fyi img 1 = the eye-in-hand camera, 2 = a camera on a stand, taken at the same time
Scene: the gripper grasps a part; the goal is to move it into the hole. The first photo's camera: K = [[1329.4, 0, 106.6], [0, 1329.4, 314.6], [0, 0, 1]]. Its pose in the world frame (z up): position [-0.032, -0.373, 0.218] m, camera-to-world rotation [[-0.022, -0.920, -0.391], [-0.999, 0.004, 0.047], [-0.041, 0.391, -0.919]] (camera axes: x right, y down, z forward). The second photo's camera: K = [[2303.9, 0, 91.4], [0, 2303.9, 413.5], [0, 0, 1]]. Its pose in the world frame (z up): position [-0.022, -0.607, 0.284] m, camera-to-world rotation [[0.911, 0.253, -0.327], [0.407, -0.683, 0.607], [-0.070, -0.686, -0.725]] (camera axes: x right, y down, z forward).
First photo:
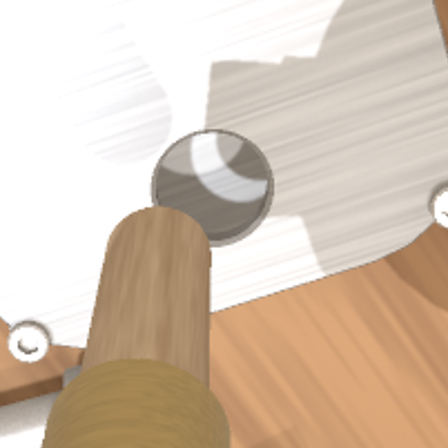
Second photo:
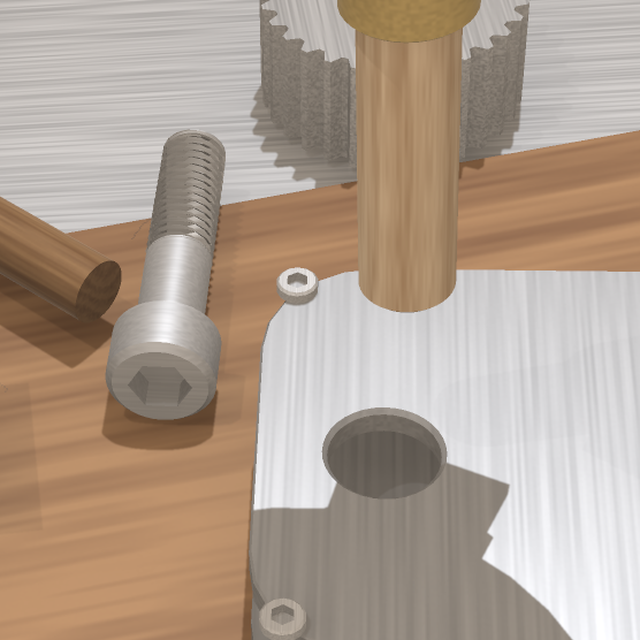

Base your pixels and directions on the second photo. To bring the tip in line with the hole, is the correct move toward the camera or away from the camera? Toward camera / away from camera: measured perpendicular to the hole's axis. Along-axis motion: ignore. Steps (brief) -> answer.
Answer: The second photo: tip at [407, 285], hole at [384, 452]
The first photo: tip at [158, 252], hole at [212, 189]
Let g be the gap along the axis, d the offset away from the second photo's camera, and s the offset to the right in the second photo
s ≈ 2.5 mm
In the second photo it looks 24.5 mm out along the axis: 0.67 g + 0.74 d = 24.5
In the first photo it looks -8.0 mm across the axis (right is positive): -0.98 d - 0.2 s = -8.0
Solving: g = 28.1 mm, d = 7.7 mm
Answer: Toward
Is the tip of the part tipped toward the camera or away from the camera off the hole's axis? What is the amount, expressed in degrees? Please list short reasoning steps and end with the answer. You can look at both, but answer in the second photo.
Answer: Tip at [407, 285]
30 mm back along its center line: [408, 120]
If it were straight, that would be at [413, 126]
The difference has a component of 6.6 px away from the camera
At about 4.68 px/mm, that's 6.6 / 4.68 = 1.4 mm
Its tail end leans asin(1.4 / 30) = 3° that way, so its tip points toward the camera
Answer: Toward, 3 degrees
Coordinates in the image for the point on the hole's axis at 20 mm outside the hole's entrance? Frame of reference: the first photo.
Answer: [216, 232]
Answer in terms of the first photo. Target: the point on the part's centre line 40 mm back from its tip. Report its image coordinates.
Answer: [142, 395]
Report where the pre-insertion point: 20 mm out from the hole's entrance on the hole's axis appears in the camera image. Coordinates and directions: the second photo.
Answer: [387, 360]
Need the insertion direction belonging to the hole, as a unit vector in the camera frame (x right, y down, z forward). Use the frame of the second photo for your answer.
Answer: [0.07, 0.69, 0.72]
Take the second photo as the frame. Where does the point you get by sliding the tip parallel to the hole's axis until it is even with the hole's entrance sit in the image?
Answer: [401, 416]
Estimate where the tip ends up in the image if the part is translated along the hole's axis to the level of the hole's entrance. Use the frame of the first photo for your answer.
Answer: [159, 189]
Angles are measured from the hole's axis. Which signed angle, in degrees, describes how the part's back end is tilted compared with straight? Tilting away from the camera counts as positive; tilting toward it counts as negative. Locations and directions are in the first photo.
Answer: +2°
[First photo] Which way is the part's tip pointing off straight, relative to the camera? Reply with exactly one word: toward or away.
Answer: toward
